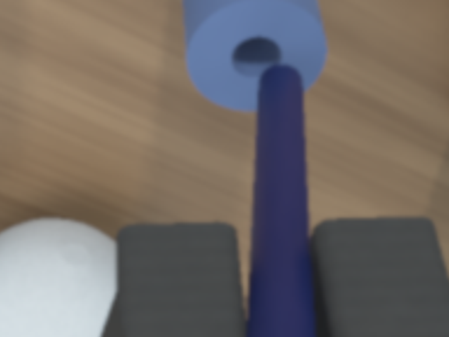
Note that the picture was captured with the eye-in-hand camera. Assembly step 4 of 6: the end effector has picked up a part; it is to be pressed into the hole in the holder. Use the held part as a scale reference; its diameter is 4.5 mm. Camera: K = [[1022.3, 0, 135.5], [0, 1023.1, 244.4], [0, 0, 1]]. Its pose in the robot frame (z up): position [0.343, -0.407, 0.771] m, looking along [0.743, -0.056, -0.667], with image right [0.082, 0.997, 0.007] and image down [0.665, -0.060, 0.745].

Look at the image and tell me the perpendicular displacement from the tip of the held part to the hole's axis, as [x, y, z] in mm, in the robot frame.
[-0.1, -2.0, 0.0]
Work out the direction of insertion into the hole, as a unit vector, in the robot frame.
[0.00, 0.00, -1.00]
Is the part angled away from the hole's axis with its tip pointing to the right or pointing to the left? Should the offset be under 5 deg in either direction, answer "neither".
neither
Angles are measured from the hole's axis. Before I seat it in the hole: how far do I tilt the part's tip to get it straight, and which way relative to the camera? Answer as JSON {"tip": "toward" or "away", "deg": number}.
{"tip": "toward", "deg": 18}
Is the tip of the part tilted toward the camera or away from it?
away
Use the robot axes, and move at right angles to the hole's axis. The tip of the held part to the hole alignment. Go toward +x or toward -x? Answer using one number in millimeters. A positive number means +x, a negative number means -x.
-0.1
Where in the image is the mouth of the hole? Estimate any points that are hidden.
(256, 57)
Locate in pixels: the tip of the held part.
(280, 85)
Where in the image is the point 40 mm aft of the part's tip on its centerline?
(280, 312)
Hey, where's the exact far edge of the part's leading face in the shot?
(283, 105)
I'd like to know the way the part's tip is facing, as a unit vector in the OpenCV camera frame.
[0.12, -0.52, 0.85]
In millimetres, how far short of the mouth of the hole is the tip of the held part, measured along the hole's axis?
4.6 mm
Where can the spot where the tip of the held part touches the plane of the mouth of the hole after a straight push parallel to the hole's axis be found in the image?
(276, 56)
